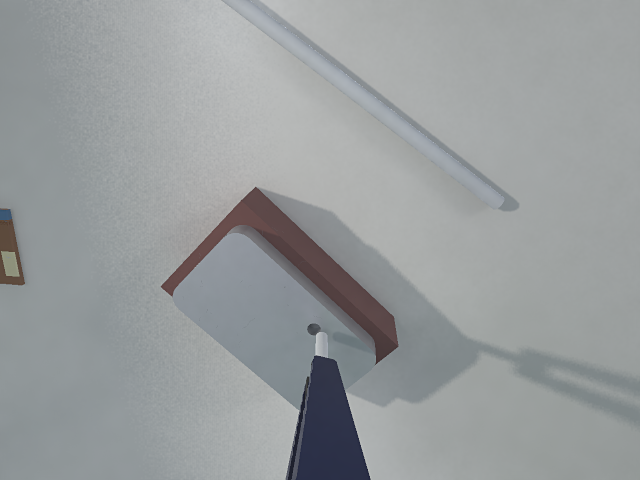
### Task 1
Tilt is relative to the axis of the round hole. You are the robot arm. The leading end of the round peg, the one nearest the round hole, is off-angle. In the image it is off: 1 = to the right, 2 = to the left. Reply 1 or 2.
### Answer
2

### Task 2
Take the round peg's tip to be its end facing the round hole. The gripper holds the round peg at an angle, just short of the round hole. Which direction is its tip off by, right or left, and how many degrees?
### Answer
Left, 5 degrees

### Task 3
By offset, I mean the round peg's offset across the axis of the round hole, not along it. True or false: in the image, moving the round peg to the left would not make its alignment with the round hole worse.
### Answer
True

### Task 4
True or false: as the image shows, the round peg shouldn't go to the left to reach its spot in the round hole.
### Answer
False
